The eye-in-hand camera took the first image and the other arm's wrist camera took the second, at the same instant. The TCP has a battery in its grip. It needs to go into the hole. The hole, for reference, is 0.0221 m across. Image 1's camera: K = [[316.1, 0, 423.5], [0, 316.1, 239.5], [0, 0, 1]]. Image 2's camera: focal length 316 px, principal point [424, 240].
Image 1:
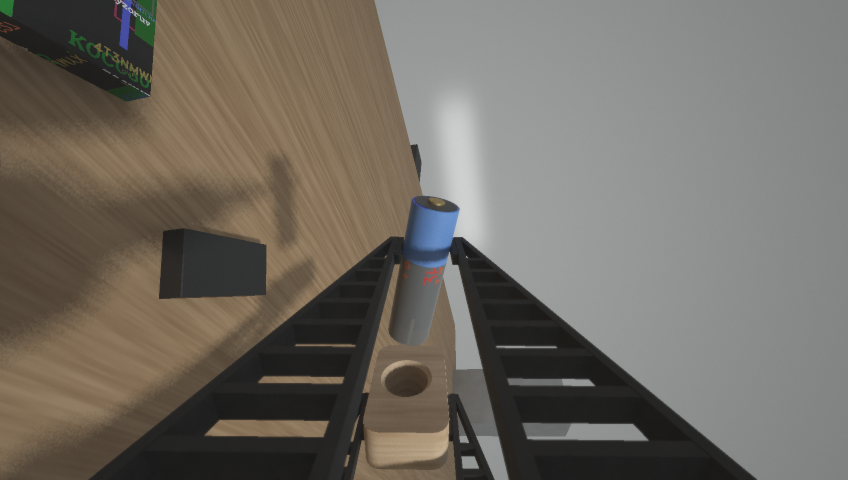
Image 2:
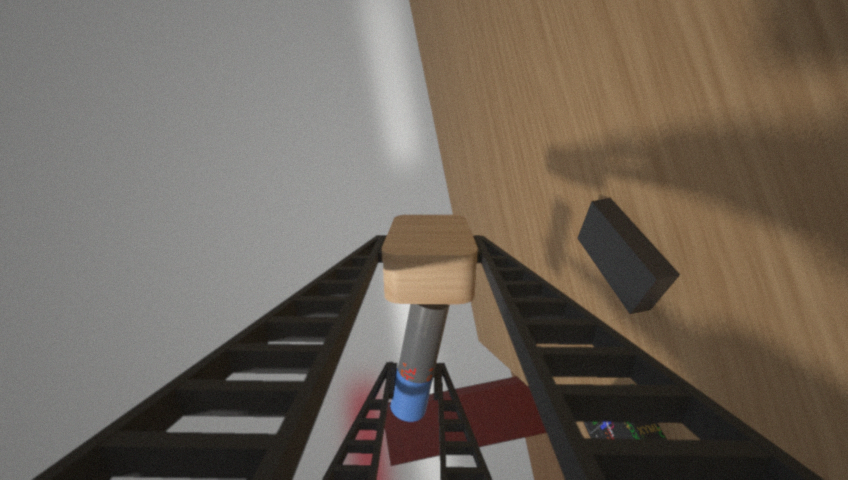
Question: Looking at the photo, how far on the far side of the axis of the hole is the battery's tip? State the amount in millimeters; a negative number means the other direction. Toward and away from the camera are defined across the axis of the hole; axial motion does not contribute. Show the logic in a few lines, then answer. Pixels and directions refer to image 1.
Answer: Image 1: tip at [408, 331], hole at [406, 377]
Image 2: tip at [430, 300], hole at [432, 269]
Let g be the gap along the axis, d the offset away from image 1's camera, and s the offset to the right in image 1
s ≈ 1.3 mm
In image 1 it looks 21.5 mm out along the axis: 0.75 g + 0.66 d = 21.5
In image 2 it looks 16.4 mm out along the axis: 0.91 g - 0.42 d - 0.03 s = 16.4
Solving: g = 21.7 mm, d = 7.9 mm
So: 7.9
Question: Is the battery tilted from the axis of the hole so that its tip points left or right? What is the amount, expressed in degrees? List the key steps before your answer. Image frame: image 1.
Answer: Tip at [408, 331]
50 mm back along its center line: [427, 245]
If it were straight, that would be at [407, 239]
The difference has a component of 19.5 px right
At about 2.18 px/mm, that's 19.5 / 2.18 = 8.9 mm
Its rear end leans asin(8.9 / 50) = 10° that way, so its tip points left
So: 10° left
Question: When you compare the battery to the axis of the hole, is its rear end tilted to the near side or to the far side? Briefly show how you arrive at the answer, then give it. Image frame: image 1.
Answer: If it were straight, the battery would be seen about 56° from end-on
It's seen about 50° from end-on
Its rear end leans 56 - 50 = 6° to the near side, so its tip points to the far side
So: near side
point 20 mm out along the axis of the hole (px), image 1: [406, 344]
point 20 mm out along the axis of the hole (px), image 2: [432, 305]
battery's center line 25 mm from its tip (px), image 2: [422, 340]
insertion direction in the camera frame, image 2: [0.00, -0.94, -0.34]
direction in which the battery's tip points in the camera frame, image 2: [0.19, -0.95, -0.24]
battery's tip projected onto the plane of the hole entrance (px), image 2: [431, 263]
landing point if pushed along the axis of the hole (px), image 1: [408, 366]
